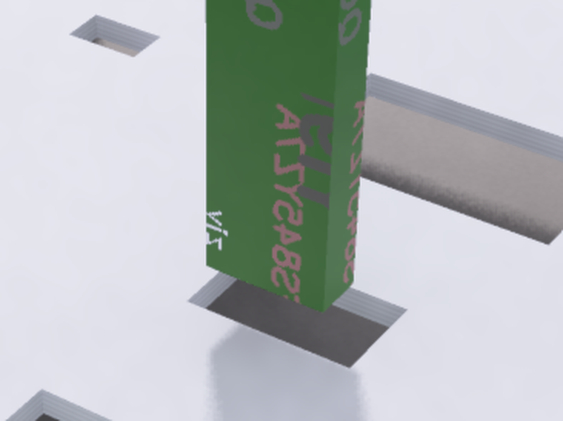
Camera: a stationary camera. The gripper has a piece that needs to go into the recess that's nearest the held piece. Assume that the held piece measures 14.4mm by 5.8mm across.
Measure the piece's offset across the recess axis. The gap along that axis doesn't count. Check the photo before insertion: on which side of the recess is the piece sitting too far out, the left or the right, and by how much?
The left, 1.9 mm

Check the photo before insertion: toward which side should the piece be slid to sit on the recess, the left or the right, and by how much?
The right, 1.9 mm

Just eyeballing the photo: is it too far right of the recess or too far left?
It's too far left.

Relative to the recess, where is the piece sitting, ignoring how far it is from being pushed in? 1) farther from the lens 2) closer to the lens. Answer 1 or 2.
2

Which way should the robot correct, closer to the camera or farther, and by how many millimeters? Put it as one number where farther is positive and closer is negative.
+1.9 mm

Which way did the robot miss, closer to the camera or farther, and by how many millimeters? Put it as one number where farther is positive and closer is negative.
-1.9 mm
